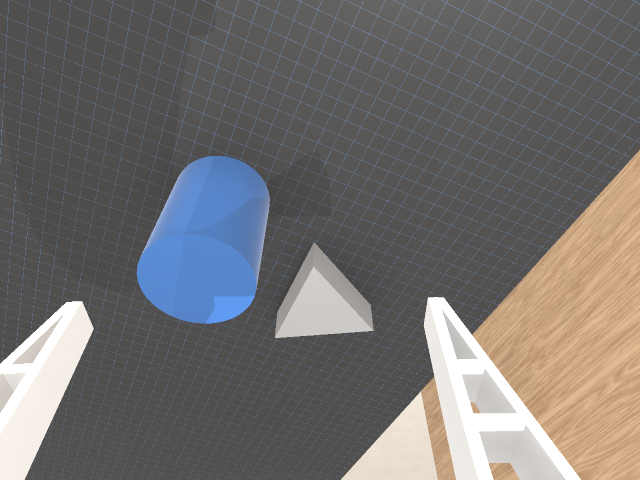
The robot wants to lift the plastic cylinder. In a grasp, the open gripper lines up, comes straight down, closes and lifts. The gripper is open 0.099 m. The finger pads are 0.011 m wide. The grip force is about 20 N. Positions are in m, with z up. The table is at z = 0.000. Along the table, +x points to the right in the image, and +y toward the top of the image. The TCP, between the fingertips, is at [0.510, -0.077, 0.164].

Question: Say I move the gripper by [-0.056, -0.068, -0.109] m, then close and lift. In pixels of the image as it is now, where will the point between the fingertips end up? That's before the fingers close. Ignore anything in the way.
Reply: [185, 259]

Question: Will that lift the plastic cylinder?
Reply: Yes.

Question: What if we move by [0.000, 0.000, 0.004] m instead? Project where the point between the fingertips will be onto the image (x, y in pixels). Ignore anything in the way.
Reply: [254, 322]

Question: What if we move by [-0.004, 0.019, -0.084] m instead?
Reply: [265, 132]

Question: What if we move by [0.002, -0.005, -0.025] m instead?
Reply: [271, 271]

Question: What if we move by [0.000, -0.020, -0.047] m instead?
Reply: [272, 262]

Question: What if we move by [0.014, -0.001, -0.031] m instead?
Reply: [307, 249]

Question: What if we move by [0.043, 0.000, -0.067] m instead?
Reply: [380, 193]

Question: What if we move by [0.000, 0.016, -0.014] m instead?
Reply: [257, 240]

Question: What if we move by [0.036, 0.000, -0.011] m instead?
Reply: [377, 288]
